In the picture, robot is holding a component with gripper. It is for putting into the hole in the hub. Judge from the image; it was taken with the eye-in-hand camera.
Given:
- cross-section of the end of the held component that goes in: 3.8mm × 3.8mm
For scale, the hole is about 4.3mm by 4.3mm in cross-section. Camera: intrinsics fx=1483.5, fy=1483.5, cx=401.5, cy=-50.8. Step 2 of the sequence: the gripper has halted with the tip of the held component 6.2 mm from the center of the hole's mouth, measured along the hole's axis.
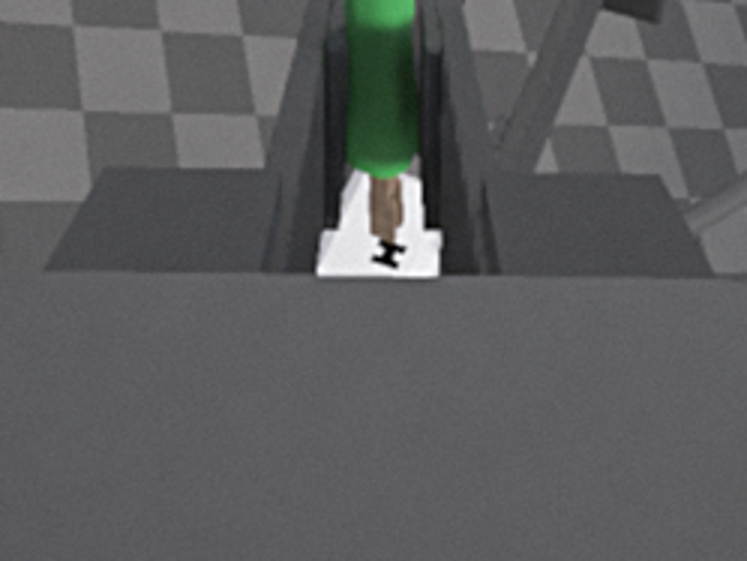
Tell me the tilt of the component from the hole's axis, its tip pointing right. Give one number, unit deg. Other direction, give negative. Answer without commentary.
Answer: 0
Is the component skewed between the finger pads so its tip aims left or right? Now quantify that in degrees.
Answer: 2° right
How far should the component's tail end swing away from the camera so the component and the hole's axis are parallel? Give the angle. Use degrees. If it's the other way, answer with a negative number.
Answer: 0
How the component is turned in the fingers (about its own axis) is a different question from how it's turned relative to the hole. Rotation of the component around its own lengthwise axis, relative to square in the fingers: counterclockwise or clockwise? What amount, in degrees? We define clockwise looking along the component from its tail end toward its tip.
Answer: Hard to tell from this view: probably between 38° clockwise and 8° clockwise. A closer look or another angle would help.
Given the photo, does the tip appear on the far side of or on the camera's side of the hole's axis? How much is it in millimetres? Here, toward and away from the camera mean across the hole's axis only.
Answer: 0.1 mm to the far side
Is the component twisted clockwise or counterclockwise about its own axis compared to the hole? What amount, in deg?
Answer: Can't tell exactly from this view: probably between 13° clockwise and 18° counterclockwise. I'd look again from closer, or from another side.
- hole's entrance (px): x=388, y=254
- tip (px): x=387, y=229
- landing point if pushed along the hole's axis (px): x=387, y=253
